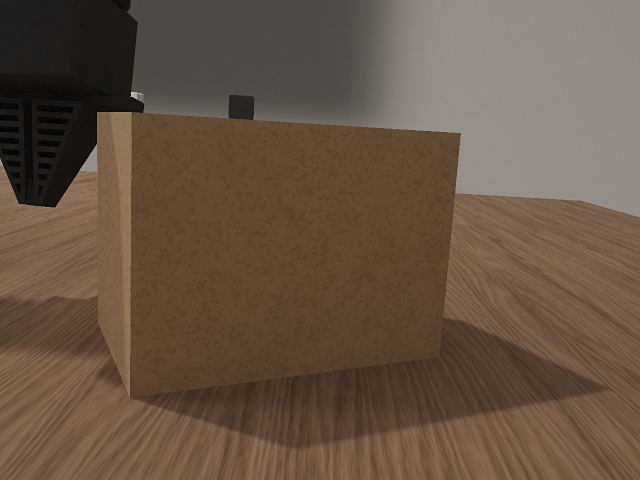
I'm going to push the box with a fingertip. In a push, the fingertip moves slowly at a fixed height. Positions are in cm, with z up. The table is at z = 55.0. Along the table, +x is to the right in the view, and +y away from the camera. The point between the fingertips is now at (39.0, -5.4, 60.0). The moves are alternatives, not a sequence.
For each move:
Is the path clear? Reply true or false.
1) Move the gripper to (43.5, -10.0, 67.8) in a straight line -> true
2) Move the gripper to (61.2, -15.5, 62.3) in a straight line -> false
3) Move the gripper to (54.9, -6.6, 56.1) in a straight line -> false
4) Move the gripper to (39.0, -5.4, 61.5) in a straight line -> true
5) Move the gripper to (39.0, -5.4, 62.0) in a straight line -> true
